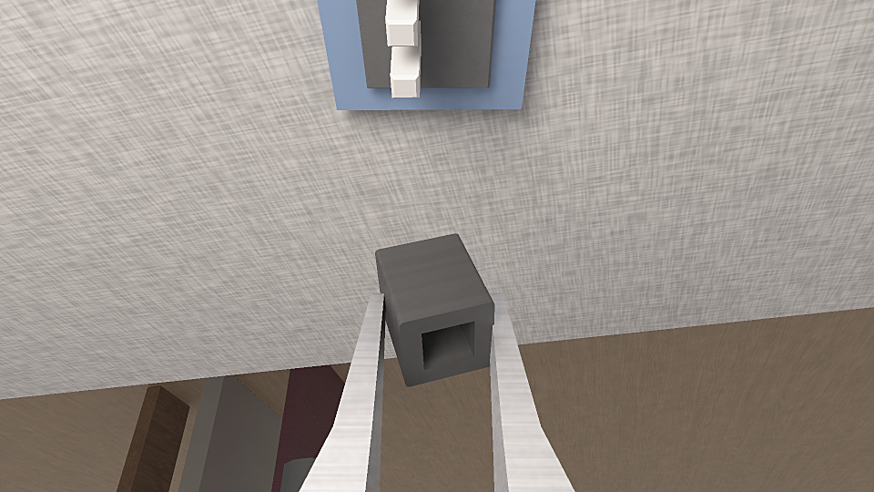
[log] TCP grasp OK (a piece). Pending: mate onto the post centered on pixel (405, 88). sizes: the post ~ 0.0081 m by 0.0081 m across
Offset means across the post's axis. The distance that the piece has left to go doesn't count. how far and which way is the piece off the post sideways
5 mm right
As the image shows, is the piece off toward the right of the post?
Yes
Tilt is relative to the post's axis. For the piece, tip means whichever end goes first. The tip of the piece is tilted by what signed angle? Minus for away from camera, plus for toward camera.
-16°
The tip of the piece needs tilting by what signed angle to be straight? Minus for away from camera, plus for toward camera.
+16°
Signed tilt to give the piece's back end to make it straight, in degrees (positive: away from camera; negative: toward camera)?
+16°
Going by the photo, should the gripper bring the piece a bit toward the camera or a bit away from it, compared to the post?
A bit away from the camera, 23 mm.
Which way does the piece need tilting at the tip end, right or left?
Right
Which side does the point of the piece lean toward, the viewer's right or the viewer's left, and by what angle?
The viewer's left, 15°
